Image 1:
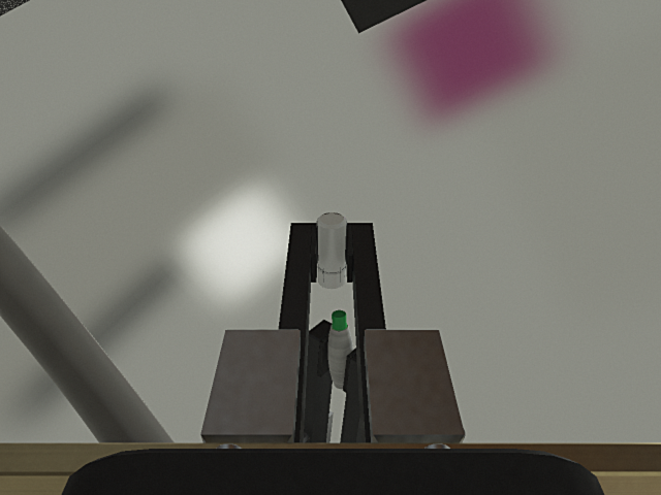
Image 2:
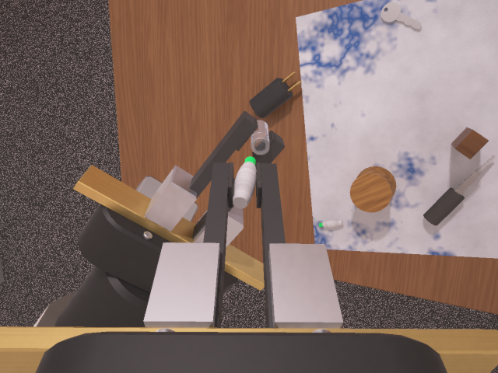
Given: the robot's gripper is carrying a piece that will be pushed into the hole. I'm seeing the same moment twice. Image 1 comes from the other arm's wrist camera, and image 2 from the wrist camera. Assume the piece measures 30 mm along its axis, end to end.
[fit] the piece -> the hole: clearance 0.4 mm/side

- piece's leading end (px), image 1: (338, 313)
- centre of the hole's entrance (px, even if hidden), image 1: (331, 281)
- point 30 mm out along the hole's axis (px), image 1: (331, 345)
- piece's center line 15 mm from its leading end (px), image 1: (340, 350)
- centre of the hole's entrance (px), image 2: (260, 146)
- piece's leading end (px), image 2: (250, 160)
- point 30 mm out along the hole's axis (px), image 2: (262, 179)
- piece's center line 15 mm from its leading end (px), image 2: (245, 180)
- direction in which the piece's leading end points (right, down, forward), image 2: [0.14, -0.61, 0.78]
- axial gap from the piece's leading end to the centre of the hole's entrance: 10 mm
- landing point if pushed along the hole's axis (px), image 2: (250, 150)
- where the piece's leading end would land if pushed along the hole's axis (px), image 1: (339, 289)
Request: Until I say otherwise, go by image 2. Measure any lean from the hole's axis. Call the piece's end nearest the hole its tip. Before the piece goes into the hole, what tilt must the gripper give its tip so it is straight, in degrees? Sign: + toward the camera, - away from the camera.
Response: -6°
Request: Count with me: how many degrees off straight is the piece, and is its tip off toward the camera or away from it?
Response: 6 degrees, toward the camera.
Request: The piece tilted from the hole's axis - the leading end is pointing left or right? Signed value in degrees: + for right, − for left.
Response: 8
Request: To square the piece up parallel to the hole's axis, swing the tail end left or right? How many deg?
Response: 8° right
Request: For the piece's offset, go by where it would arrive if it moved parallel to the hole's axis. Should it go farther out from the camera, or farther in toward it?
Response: Farther in toward the camera, 2 mm.
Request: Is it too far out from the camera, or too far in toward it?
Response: Too far out from the camera, 2 mm.
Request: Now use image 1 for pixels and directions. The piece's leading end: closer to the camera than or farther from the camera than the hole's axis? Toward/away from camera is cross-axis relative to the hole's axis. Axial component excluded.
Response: closer
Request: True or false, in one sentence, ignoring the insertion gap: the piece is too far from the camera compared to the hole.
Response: False, it is not too far from the camera.
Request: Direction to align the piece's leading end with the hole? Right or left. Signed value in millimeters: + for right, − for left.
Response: -3
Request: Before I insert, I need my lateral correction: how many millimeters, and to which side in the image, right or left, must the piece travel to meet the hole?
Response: 3 mm, left
